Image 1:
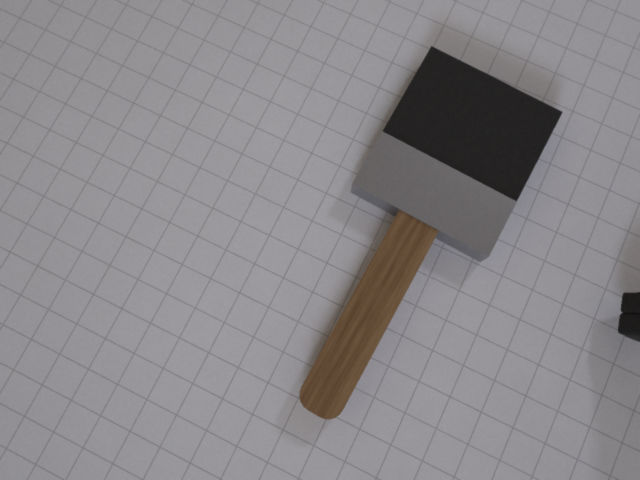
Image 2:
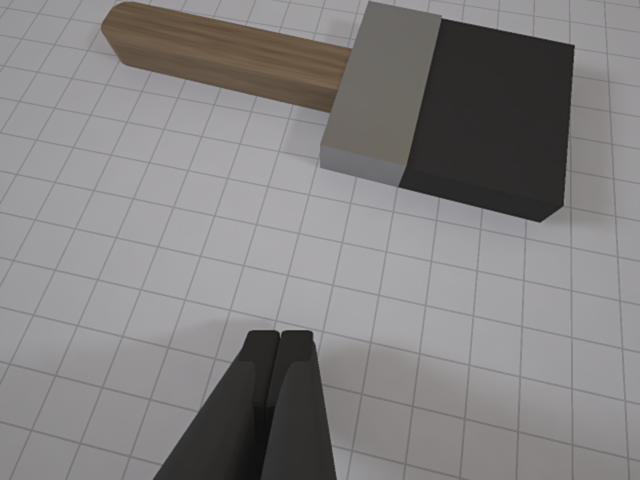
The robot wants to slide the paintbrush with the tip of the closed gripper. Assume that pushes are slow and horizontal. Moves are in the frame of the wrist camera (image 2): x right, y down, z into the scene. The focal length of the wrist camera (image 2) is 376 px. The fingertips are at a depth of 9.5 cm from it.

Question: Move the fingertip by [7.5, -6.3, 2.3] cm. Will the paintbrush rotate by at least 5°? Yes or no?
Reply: Yes

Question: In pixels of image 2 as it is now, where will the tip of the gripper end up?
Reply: [525, 142]

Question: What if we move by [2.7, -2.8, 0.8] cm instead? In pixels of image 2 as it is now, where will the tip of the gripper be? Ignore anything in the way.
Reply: [381, 255]

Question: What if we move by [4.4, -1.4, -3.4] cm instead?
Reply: [526, 348]

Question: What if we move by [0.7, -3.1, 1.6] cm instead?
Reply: [310, 245]
